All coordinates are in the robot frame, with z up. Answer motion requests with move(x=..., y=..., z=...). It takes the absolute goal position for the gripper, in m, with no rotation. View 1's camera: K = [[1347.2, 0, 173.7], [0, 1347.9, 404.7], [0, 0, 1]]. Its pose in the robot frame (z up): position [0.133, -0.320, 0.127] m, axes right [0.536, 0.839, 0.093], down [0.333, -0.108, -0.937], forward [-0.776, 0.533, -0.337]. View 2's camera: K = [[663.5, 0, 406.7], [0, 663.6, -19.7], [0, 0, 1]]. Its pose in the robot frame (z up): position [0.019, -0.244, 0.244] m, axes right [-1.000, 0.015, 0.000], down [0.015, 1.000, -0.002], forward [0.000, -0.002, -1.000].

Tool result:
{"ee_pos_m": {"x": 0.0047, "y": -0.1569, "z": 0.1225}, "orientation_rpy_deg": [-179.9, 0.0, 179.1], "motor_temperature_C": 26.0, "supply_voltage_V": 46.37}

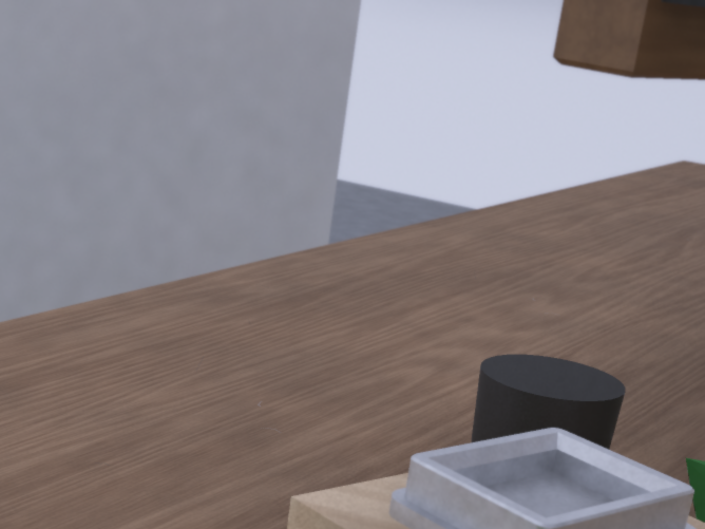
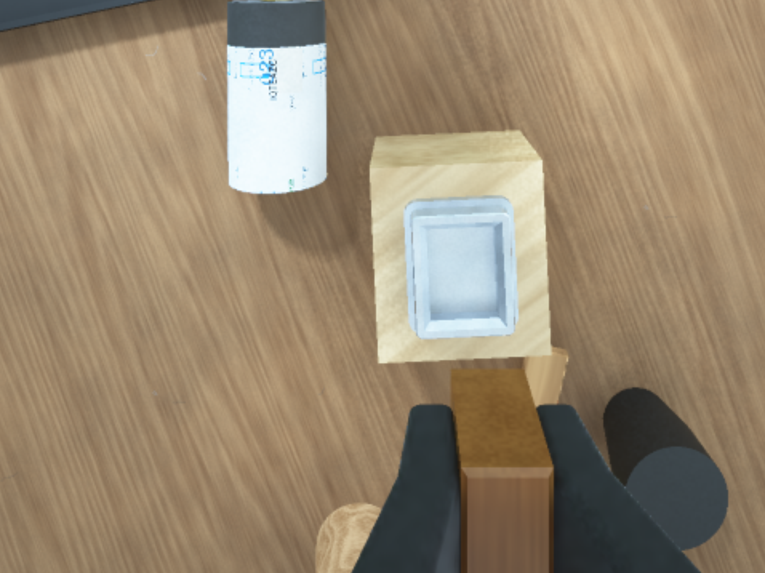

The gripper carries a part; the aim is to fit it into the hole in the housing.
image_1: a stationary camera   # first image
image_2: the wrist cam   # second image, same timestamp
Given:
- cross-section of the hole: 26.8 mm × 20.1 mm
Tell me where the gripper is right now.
{"x": 0.0047, "y": -0.1569, "z": 0.1225}

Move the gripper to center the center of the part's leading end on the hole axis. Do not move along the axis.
move(x=0.0042, y=-0.1580, z=0.1225)
